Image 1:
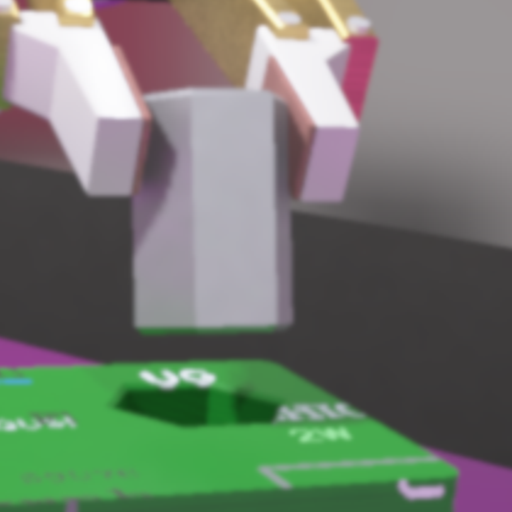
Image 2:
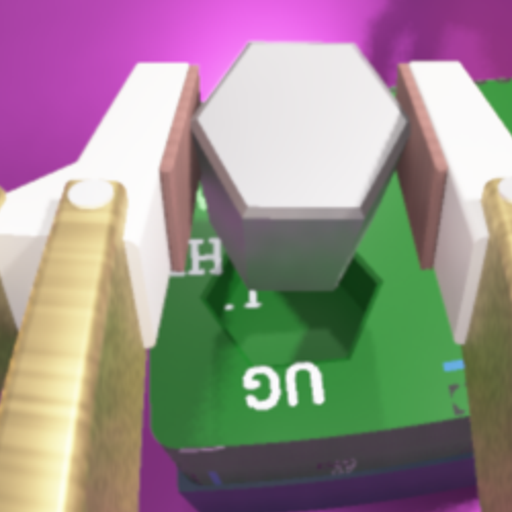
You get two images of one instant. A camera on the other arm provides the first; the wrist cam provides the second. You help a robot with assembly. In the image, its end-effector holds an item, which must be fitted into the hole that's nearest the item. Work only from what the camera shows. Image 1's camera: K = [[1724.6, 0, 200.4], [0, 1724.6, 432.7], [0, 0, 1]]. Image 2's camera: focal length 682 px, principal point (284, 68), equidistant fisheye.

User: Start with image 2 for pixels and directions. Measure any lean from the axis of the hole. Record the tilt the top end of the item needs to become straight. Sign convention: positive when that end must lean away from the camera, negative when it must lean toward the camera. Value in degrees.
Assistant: 12°
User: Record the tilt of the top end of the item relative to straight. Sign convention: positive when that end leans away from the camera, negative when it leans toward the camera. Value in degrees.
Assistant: -12°
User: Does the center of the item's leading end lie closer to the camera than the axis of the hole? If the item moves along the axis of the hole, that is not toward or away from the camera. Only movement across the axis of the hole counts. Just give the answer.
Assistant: no
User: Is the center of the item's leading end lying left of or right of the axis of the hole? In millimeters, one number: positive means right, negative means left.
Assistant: -0.7
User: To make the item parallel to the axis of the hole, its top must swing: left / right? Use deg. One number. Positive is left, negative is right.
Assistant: 2
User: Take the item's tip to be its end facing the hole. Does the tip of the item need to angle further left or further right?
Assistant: Further right
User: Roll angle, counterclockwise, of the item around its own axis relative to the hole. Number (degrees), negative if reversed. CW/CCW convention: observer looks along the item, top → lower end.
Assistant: -6
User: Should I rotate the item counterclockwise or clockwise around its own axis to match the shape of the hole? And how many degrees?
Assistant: counterclockwise, 6 degrees
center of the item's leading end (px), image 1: (215, 331)
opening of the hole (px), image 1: (197, 402)
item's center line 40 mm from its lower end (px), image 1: (210, 117)
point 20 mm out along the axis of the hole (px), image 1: (204, 301)
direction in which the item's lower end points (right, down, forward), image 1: [0.02, 1.00, 0.08]
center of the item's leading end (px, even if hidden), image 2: (290, 224)
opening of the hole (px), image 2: (292, 290)
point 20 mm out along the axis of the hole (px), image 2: (293, 244)
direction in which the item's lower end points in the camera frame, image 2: [-0.03, 0.52, 0.85]
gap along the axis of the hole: 15.7 mm
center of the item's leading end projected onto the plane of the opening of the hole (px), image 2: (289, 262)
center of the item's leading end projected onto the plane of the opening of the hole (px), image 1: (209, 411)
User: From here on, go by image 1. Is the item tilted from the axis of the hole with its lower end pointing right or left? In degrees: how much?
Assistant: right, 5 degrees
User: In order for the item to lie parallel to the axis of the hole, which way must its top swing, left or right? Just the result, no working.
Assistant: right
